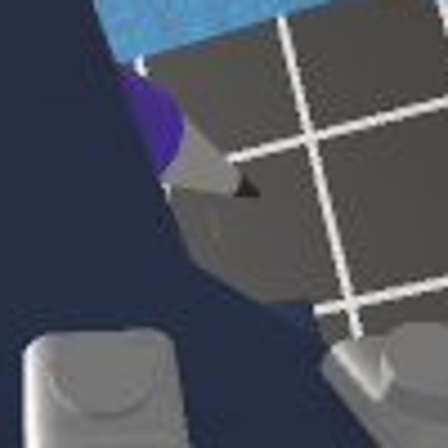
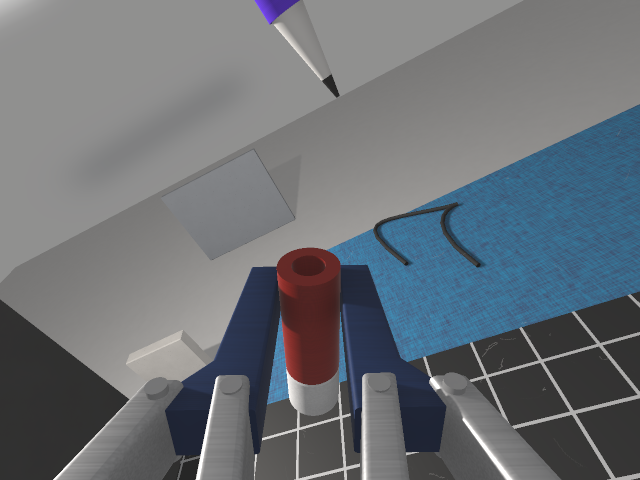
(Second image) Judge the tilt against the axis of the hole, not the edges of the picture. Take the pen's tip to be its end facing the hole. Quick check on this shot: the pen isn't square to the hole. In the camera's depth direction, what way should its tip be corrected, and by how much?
Away from the camera, 2°

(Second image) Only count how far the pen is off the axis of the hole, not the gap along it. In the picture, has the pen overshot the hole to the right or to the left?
It has overshot to the right.

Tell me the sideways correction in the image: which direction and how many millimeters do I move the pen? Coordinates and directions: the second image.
Left, 8.9 mm

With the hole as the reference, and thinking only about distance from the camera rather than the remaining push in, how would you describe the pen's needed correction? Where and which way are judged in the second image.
Closer to the camera

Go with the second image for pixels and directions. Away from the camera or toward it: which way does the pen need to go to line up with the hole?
toward

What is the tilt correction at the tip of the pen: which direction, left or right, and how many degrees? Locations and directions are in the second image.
Left, 32°

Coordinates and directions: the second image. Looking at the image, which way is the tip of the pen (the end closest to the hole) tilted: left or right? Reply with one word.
right

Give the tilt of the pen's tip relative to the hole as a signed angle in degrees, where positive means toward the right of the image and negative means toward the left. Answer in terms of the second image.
+32°
